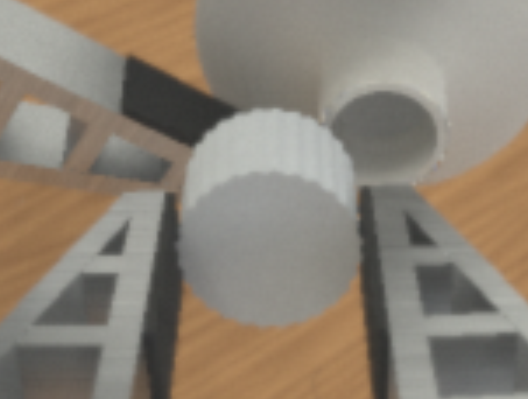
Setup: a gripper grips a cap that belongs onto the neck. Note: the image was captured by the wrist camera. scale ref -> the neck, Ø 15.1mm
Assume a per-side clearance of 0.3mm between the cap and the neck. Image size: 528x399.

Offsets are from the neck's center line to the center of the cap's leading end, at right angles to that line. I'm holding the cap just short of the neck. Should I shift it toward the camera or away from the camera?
I should shift it toward the camera.

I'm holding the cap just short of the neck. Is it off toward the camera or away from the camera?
It's off away from the camera.

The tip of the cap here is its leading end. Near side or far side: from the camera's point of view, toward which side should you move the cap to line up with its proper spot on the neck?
Near side

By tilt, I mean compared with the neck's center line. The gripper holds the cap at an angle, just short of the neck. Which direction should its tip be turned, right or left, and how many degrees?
Right, 3.0 degrees

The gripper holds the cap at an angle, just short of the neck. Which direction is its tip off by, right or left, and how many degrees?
Left, 3.0 degrees

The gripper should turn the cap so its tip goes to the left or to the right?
So the tip goes to the right.

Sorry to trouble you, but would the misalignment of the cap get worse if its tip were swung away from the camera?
Yes

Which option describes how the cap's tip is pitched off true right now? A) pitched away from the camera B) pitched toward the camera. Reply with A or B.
A

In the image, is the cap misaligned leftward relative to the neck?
Yes

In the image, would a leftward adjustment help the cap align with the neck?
No
